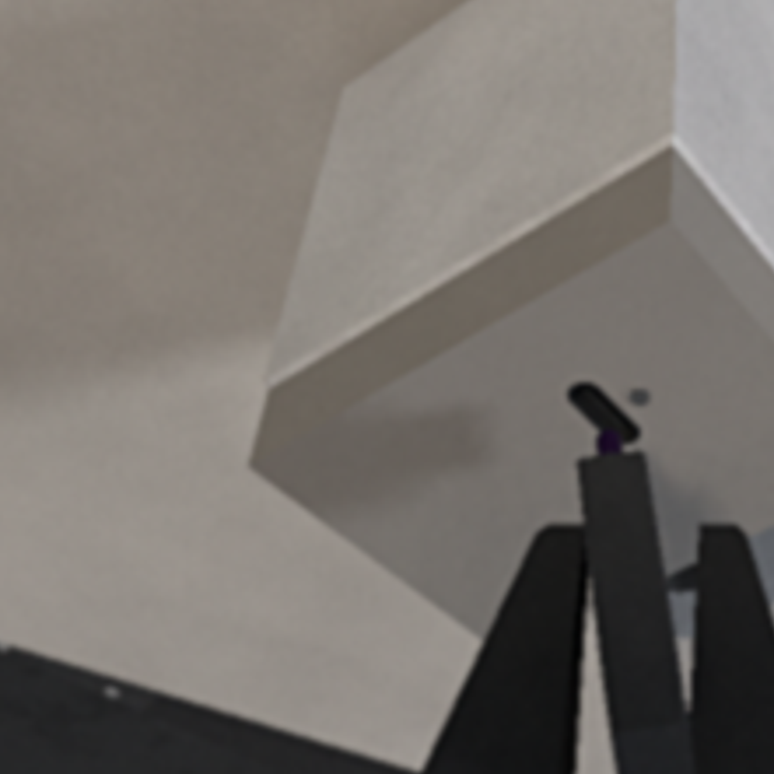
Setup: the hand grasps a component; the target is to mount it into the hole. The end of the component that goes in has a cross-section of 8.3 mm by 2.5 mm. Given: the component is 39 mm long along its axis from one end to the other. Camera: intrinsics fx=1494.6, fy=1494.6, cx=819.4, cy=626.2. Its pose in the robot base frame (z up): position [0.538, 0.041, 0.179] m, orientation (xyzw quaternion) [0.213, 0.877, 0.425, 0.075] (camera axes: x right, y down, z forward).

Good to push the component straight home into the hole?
Not yet. Swing the component's back end 7.1 deg to the left and 5.8 deg away from the viewer, pivoting on its tip. Roll it 32.1 deg anticlockwise, as seen from its back end. Move the component 0.9 mm to the left and 0.7 mm away from the viewer. Then slide it straight in.
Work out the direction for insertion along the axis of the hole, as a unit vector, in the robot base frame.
[0.00, 0.00, -1.00]
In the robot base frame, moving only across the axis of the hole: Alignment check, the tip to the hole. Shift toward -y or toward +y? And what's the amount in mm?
0.0 mm
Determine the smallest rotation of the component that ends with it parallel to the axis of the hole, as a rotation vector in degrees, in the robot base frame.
[-1, 9, 0]
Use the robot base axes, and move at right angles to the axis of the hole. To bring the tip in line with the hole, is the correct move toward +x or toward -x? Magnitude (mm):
+x, 1.2 mm
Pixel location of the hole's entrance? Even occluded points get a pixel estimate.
(604, 414)
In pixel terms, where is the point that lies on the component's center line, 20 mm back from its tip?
(632, 611)
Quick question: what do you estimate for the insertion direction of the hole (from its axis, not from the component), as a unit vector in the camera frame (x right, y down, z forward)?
[-0.05, -0.78, 0.63]
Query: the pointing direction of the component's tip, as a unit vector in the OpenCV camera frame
[-0.18, -0.71, 0.68]
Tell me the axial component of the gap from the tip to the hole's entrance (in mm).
7.2 mm
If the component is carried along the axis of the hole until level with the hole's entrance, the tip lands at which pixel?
(614, 409)
